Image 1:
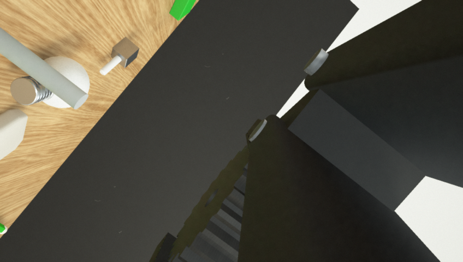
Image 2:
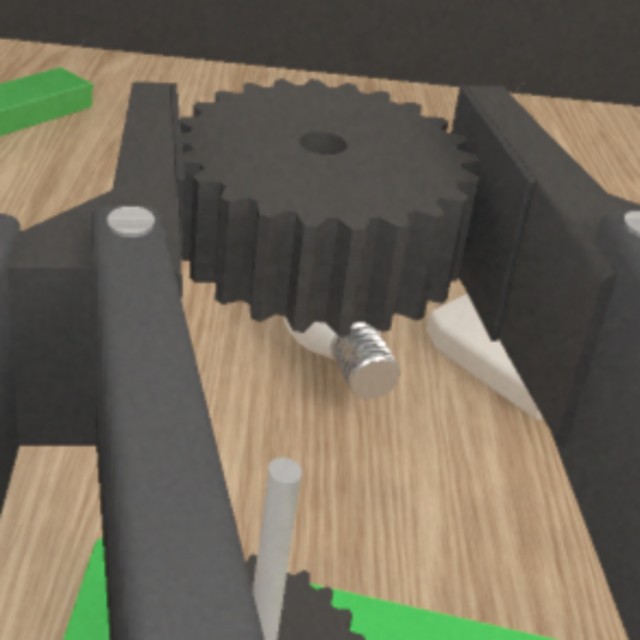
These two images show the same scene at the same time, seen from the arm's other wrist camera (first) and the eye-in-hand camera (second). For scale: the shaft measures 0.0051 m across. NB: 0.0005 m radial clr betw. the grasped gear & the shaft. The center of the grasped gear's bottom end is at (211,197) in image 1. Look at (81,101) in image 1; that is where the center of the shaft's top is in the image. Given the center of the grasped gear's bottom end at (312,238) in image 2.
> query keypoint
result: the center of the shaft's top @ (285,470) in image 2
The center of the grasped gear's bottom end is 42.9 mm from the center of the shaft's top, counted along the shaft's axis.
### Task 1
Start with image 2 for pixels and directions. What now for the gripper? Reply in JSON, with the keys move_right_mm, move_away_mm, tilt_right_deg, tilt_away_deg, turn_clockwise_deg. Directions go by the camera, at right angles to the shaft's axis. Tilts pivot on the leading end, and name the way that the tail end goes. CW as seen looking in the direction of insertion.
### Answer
{"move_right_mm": 0.7, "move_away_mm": 0.4, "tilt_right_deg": 1, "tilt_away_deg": 3, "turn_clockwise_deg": 0}
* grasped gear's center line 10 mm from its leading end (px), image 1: (239,218)
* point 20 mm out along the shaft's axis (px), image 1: (143,148)
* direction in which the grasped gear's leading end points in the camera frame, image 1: [-0.79, -0.61, -0.09]
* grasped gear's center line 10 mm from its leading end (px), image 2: (319,176)
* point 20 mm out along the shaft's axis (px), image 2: (299,369)
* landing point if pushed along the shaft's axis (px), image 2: (280,471)
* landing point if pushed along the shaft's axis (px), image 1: (82,99)
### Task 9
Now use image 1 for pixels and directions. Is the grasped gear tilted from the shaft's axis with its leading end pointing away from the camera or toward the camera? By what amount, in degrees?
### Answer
3° away
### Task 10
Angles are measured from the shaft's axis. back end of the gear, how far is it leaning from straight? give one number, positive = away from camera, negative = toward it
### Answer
-3°
